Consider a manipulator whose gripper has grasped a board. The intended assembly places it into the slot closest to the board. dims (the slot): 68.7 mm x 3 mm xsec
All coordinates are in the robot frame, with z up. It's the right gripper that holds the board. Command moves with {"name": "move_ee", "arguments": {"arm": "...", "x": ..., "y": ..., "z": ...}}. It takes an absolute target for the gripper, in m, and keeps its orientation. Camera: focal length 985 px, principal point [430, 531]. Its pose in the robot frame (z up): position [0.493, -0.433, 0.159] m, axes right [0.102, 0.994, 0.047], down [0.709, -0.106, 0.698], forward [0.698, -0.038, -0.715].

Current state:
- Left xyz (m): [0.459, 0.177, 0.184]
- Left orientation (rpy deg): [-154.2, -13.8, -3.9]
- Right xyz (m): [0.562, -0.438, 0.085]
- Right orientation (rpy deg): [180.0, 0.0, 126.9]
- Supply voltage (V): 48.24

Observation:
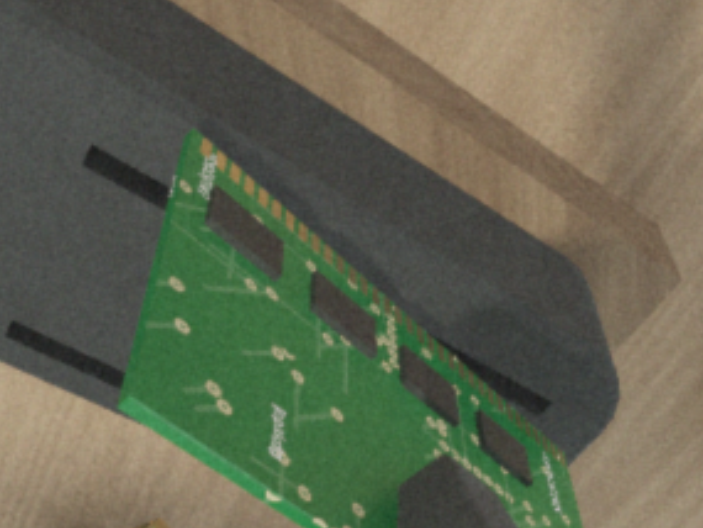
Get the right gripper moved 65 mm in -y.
{"name": "move_ee", "arguments": {"arm": "right", "x": 0.562, "y": -0.503, "z": 0.085}}
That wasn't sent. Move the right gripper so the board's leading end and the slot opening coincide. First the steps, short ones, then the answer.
Now at [0.562, -0.438, 0.085]
Move by [-0.002, -0.008, -0.004]
x: 0.562 - 0.002 = 0.560
y: -0.438 - 0.008 = -0.446
z: 0.085 - 0.004 = 0.081
Answer: {"name": "move_ee", "arguments": {"arm": "right", "x": 0.560, "y": -0.446, "z": 0.081}}
